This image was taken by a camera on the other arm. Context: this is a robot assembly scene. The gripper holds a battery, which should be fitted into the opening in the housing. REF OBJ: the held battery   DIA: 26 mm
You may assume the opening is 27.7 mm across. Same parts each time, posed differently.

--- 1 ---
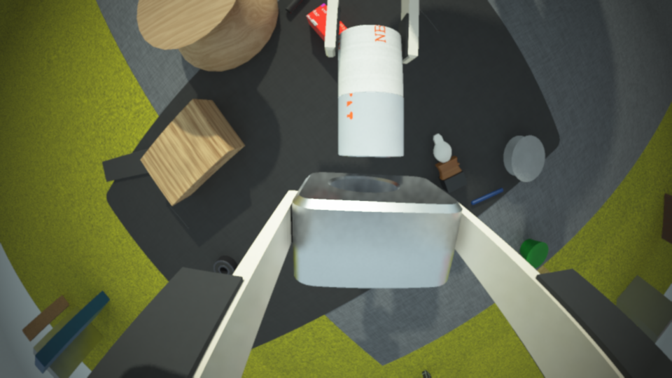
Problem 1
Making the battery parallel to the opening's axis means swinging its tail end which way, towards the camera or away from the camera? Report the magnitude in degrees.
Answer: towards, 4.5°
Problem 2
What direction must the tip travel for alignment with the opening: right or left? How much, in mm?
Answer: left, 2.1 mm
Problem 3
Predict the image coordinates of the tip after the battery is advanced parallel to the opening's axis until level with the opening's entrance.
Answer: (369, 183)

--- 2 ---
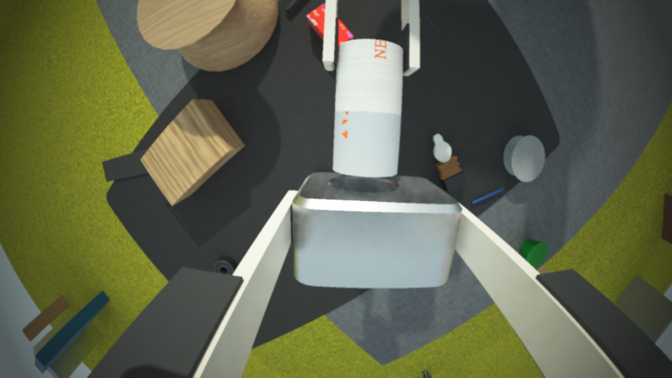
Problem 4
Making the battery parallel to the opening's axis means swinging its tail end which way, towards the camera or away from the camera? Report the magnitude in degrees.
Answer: 0.0°
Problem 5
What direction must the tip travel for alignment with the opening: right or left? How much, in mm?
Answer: 0.0 mm
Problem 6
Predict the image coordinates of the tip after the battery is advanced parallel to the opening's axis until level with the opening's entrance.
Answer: (364, 183)

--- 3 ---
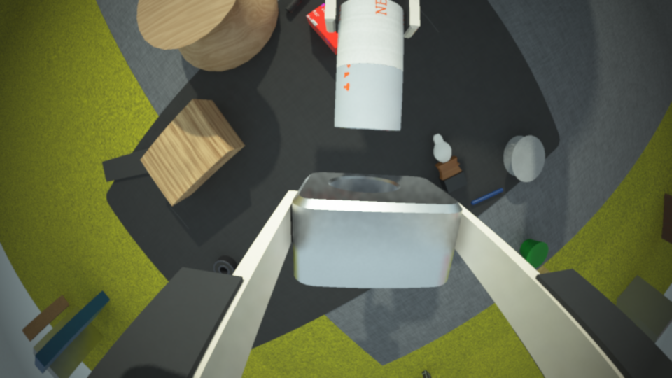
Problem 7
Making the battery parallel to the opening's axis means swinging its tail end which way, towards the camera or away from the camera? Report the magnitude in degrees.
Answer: 0.0°
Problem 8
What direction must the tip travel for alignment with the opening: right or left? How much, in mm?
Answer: 0.0 mm
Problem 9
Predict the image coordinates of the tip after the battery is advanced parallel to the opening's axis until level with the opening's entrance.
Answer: (364, 183)

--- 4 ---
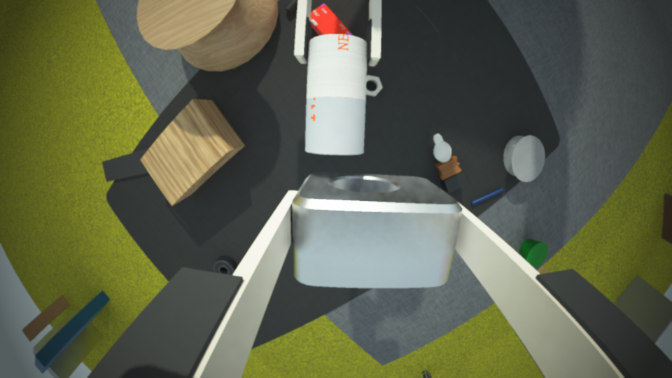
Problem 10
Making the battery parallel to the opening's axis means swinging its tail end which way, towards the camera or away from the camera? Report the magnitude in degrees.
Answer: towards, 0.6°
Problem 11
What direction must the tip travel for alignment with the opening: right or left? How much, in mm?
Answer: right, 13.4 mm
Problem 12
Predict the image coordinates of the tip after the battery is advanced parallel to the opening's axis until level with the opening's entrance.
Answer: (333, 175)

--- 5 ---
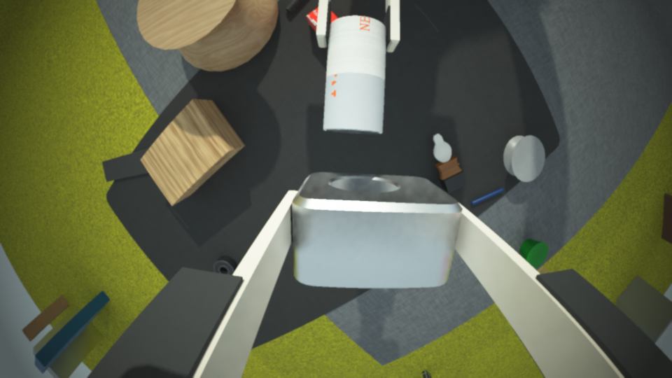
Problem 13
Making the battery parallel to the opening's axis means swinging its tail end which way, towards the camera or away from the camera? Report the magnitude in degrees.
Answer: towards, 5.1°
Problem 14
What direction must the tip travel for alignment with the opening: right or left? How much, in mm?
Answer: right, 6.0 mm
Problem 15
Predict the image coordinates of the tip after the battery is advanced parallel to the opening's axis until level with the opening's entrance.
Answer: (350, 176)

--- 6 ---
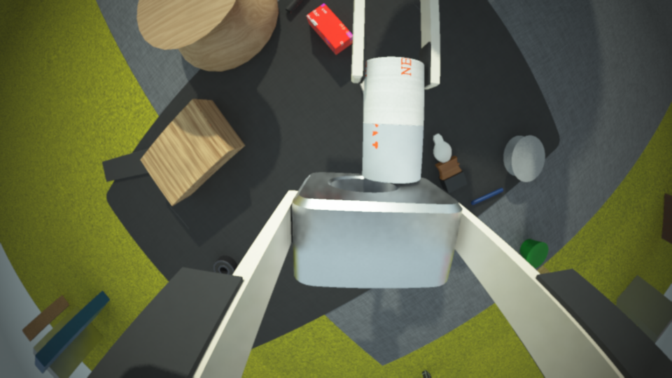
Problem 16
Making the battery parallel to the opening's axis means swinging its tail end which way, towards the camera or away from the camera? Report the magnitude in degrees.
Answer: away, 0.7°
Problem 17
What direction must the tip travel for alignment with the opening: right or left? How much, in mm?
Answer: left, 11.3 mm
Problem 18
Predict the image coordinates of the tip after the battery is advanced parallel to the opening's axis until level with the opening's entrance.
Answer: (391, 180)

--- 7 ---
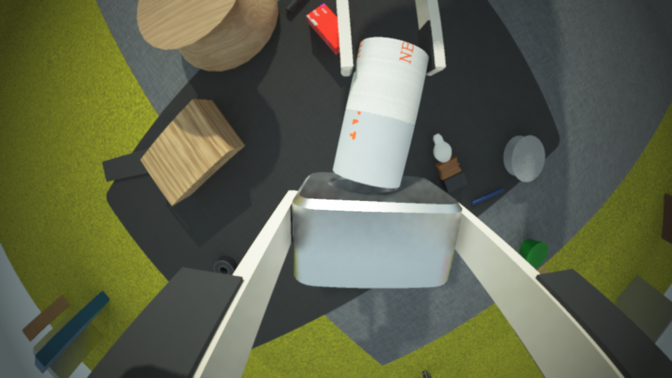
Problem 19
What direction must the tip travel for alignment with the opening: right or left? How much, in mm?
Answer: left, 0.7 mm
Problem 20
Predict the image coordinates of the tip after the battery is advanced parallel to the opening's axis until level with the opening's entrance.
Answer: (365, 187)

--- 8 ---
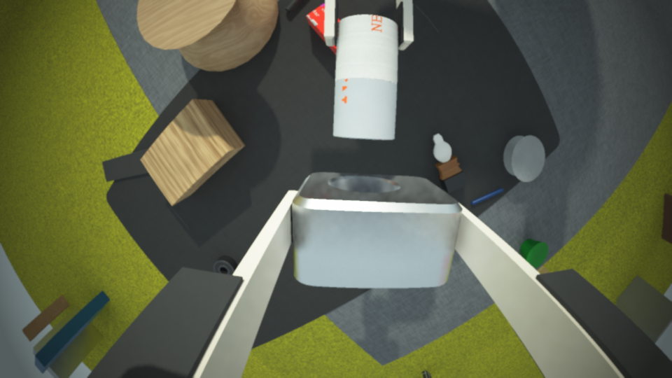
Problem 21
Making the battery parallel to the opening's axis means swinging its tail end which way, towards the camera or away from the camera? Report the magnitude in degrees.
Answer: 0.0°
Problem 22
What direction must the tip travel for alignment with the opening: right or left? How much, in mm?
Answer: right, 1.3 mm
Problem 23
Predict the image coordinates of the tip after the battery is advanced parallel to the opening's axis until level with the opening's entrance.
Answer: (361, 179)
